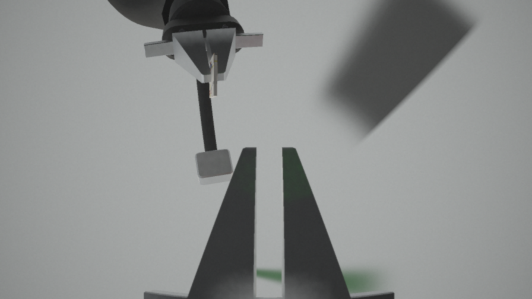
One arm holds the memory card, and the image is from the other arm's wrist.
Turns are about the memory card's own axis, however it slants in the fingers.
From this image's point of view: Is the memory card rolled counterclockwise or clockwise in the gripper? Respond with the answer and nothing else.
Clockwise
